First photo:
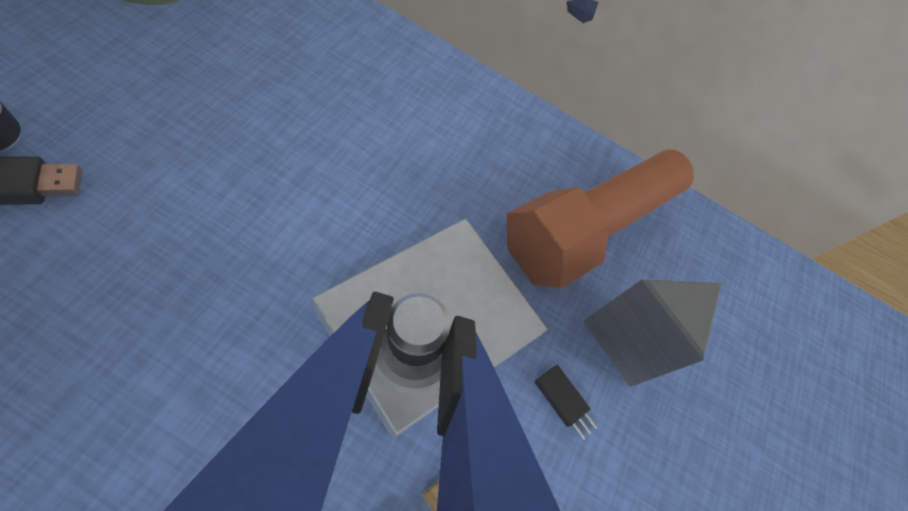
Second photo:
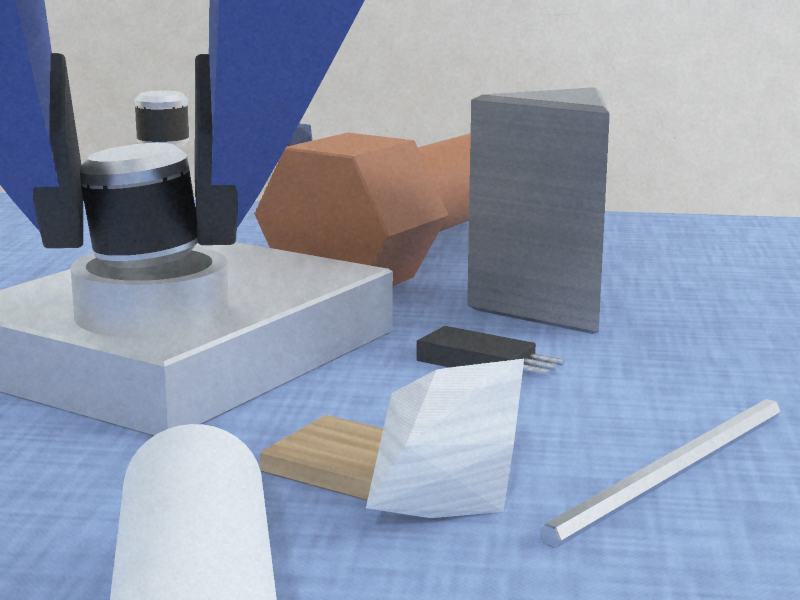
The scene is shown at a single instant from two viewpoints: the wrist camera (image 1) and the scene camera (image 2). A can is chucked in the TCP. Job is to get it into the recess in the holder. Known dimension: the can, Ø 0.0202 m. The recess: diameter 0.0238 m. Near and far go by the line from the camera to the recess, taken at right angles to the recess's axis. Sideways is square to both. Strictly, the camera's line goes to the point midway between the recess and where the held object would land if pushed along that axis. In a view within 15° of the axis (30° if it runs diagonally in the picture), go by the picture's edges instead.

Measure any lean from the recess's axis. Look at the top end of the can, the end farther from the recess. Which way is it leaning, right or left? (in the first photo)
Left
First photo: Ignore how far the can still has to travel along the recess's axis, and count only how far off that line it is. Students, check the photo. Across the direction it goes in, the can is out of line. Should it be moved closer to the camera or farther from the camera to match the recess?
Closer
